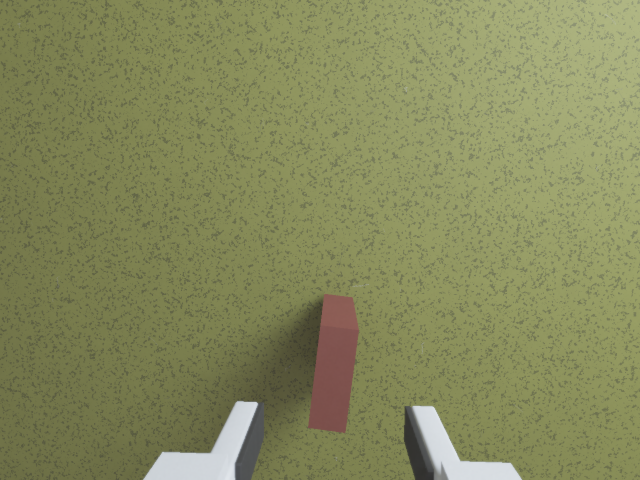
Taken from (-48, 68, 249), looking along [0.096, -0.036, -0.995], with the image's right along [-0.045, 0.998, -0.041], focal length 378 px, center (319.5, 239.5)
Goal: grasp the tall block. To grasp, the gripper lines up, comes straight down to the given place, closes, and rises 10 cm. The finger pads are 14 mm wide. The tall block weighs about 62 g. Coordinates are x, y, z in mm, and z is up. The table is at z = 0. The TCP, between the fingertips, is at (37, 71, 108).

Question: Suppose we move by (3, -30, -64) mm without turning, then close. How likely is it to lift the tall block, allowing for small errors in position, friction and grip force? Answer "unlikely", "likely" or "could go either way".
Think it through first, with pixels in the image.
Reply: Open fingertips: (232, 356) and (329, 358)
Their height above the table: 44 mm
Way in: a finger hits the tall block at (332, 363).
Answer: unlikely

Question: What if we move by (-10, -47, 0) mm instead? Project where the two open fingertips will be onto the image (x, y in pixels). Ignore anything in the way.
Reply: (148, 387) and (286, 391)

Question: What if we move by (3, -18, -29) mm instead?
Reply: (237, 388) and (352, 390)
